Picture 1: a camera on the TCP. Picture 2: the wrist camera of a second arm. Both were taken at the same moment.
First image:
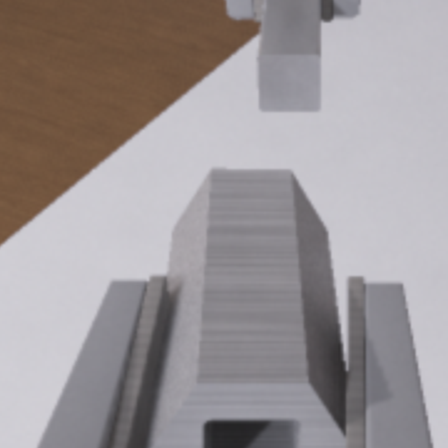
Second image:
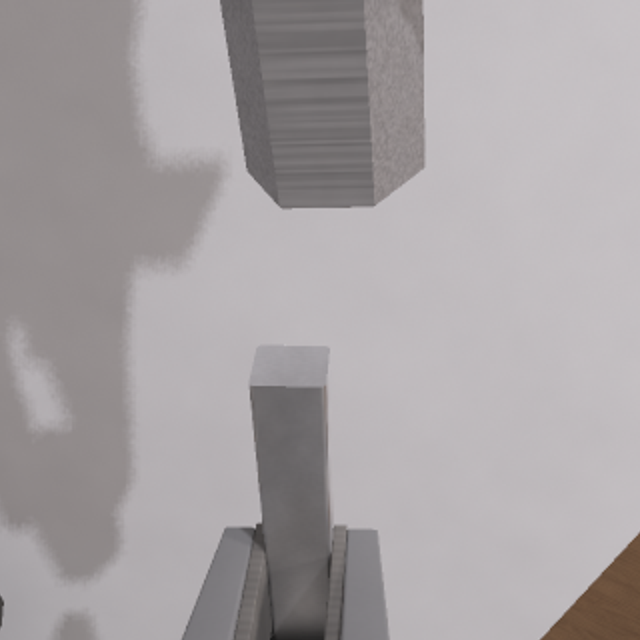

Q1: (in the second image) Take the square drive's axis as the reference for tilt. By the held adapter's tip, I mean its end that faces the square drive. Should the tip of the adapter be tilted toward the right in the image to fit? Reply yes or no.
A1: no

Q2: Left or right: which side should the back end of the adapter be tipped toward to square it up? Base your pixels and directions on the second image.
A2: Right

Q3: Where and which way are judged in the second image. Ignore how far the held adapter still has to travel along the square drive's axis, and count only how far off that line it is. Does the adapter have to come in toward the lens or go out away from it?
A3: in

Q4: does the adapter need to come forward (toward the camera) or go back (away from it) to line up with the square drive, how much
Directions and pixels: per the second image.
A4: forward, 12.3 mm

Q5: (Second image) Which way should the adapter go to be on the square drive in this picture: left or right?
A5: left

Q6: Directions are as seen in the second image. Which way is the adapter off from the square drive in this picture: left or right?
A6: right

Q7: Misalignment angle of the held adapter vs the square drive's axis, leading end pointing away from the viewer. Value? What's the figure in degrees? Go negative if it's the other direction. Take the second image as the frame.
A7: 5

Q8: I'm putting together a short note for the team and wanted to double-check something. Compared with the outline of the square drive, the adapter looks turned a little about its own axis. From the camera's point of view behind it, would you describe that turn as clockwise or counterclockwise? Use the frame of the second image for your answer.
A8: Clockwise

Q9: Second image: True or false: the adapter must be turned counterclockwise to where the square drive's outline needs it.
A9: True
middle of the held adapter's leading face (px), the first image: (250,228)
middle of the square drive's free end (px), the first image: (289,84)
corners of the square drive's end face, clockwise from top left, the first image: (256,55), (320,54), (321,111), (259,112)
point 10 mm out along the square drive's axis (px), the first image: (287,115)
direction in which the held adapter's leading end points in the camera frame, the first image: [-0.07, -0.49, 0.87]
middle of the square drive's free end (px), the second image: (290,365)
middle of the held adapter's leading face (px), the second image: (335,171)
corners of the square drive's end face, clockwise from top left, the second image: (257,345), (330,346), (326,387), (248,385)
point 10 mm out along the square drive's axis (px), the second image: (286,293)
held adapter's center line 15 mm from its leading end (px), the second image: (324,41)
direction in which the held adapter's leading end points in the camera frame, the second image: [0.05, 0.71, 0.70]
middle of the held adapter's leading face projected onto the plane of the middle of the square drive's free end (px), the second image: (337,315)
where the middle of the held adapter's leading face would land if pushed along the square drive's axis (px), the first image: (257,158)
